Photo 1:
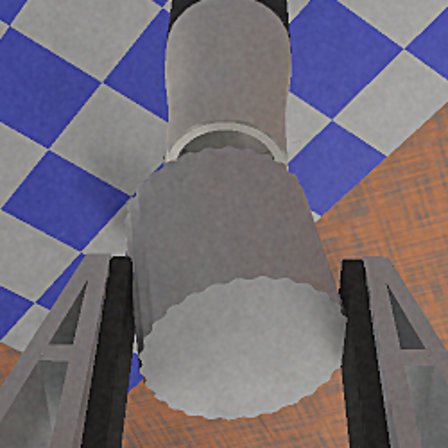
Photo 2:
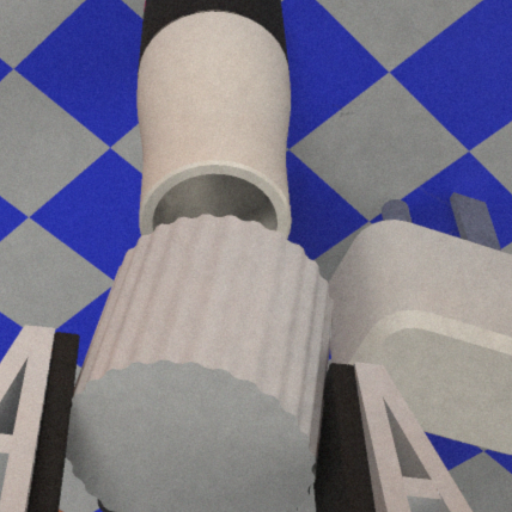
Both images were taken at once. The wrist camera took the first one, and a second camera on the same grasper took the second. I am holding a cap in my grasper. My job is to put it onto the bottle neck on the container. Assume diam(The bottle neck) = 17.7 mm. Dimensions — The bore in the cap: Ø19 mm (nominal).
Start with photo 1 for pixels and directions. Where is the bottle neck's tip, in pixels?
[225, 171]
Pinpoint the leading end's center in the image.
[216, 219]
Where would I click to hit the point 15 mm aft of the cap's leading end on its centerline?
[235, 303]
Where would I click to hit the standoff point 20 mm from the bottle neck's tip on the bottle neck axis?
[223, 270]
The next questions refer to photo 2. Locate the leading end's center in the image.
[222, 304]
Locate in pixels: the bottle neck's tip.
[214, 224]
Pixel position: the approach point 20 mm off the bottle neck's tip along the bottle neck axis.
[216, 344]
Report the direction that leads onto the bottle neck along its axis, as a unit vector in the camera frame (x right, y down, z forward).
[0.03, -0.62, 0.79]
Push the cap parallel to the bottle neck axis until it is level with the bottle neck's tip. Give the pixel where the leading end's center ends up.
[221, 236]
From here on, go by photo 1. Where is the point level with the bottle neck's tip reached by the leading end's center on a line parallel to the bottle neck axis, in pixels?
[218, 163]
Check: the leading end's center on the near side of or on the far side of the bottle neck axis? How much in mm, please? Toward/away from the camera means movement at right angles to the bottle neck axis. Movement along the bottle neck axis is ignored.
1.5 mm to the near side
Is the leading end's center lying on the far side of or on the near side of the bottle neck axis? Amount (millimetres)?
1.5 mm to the near side
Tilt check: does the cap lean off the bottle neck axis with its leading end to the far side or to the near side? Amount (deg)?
1° to the near side
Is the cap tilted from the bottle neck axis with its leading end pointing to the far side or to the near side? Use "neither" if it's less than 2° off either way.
neither
